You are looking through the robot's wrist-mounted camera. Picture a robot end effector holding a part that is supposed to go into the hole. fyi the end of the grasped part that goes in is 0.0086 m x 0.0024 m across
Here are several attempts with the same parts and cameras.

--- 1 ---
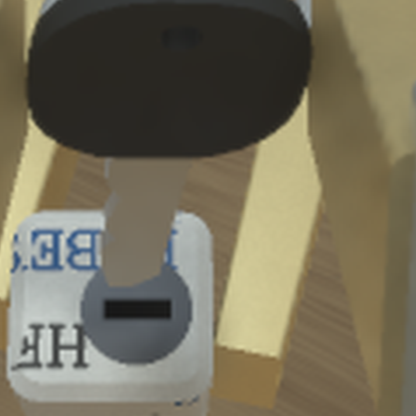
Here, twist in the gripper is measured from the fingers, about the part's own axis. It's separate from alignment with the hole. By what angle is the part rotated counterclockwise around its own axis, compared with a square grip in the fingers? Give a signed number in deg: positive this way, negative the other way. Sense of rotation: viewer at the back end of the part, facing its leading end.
4
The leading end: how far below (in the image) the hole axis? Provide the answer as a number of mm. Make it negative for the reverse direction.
0.2
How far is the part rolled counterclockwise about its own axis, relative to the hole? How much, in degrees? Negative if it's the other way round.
3
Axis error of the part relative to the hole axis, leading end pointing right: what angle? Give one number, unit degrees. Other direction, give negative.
-8
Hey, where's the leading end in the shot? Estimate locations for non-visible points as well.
(119, 277)
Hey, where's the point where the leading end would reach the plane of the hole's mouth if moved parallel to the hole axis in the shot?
(123, 310)
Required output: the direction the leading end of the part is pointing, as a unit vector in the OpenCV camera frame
[-0.14, 0.58, 0.80]

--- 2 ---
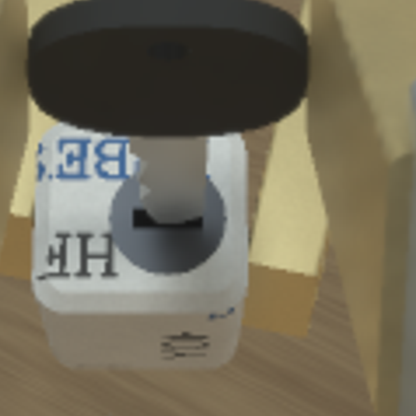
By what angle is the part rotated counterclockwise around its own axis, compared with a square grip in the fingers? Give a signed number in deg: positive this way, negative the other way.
0
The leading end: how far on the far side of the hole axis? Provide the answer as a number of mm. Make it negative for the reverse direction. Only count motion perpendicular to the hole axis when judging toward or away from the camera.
0.0
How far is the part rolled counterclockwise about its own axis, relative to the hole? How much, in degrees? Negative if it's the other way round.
0
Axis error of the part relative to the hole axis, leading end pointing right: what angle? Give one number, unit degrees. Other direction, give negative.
0
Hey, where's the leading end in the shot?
(167, 214)
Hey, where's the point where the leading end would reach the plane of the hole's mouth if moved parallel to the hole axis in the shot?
(167, 218)
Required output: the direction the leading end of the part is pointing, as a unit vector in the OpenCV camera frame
[-0.01, 0.42, 0.91]

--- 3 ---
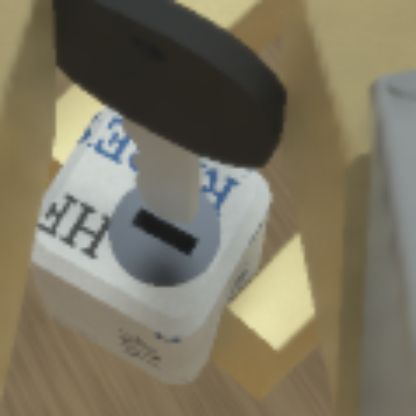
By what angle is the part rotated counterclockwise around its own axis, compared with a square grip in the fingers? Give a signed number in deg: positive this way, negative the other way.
-30
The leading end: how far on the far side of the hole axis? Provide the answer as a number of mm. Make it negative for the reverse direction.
0.0
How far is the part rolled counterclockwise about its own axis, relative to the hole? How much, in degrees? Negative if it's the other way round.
0
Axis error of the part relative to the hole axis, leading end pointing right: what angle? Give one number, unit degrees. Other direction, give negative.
0
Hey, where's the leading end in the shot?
(164, 207)
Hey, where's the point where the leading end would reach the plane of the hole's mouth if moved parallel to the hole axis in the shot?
(165, 231)
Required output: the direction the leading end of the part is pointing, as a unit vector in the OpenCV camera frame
[0.00, 0.41, 0.91]

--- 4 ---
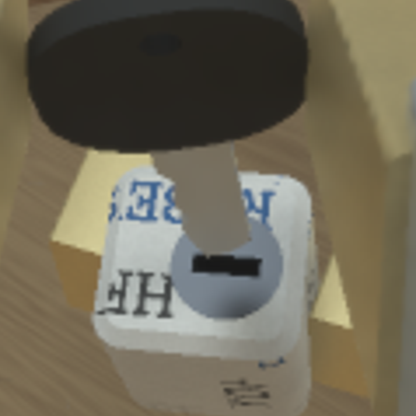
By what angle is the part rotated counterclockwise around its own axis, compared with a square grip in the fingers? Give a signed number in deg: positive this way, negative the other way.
5
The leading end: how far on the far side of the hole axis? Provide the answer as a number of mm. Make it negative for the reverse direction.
-1.3
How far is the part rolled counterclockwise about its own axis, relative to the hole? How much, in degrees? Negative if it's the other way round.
13
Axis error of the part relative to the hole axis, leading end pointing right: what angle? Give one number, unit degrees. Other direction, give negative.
0
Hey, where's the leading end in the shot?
(216, 245)
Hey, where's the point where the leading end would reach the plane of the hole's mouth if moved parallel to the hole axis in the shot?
(224, 275)
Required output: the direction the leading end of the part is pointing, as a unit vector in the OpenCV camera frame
[0.13, 0.50, 0.86]
